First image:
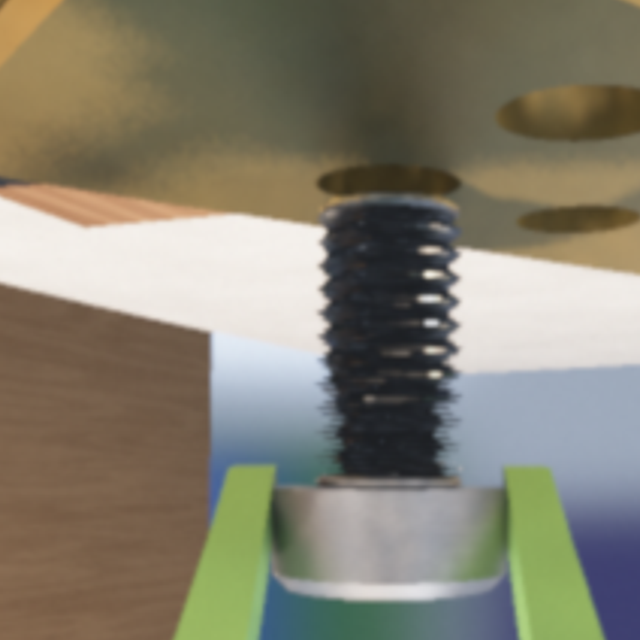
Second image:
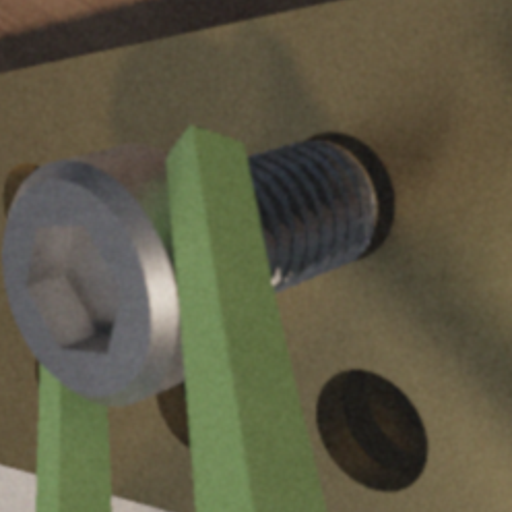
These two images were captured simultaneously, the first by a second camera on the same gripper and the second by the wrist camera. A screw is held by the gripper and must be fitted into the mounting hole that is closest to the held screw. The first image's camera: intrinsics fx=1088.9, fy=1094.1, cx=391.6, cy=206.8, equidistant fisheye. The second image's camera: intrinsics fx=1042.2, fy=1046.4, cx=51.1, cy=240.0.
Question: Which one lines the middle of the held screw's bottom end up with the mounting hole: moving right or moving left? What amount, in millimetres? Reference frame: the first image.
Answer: 0.2 mm left
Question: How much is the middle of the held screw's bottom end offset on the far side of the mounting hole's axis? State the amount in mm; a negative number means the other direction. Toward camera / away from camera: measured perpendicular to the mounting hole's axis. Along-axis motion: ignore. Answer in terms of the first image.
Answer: 0.0
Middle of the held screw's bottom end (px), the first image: (389, 207)
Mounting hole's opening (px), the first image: (388, 184)
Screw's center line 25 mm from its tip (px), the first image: (389, 390)
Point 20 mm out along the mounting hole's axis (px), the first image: (388, 328)
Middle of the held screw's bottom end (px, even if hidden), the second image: (323, 202)
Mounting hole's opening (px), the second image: (336, 197)
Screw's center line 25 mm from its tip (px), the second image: (214, 240)
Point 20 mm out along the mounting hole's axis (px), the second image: (253, 226)
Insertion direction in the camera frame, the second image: [0.75, -0.23, 0.62]
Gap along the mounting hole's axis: 3.3 mm
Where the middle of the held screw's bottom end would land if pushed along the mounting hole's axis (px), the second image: (335, 198)
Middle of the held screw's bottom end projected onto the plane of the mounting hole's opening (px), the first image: (389, 184)
